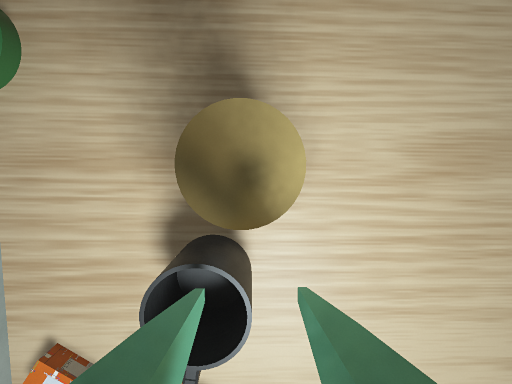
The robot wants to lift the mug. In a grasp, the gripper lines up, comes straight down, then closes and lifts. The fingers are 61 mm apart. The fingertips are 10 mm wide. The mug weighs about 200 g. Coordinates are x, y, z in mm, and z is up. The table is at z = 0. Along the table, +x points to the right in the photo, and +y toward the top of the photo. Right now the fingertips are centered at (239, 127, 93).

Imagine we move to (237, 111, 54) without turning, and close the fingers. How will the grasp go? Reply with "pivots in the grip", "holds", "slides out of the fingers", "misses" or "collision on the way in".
holds

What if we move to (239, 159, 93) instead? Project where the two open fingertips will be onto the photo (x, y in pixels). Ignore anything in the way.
(203, 246) and (298, 245)

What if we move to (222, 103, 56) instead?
(194, 298) and (268, 297)

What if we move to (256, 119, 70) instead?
(234, 288) and (313, 287)

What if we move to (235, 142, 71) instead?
(204, 259) and (286, 258)
